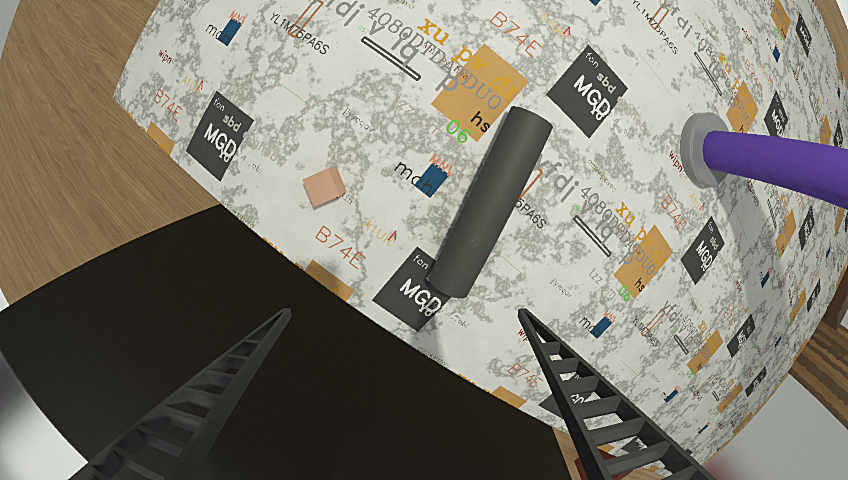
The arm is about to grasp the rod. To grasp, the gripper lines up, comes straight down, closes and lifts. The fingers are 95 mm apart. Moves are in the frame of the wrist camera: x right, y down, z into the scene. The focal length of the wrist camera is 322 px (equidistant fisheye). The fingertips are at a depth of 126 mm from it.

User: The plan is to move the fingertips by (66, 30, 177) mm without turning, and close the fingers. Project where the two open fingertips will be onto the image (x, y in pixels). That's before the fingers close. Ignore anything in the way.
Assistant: (433, 303) and (529, 300)

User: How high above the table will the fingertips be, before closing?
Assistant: 25 mm

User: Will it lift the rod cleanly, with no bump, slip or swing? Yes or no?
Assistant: No
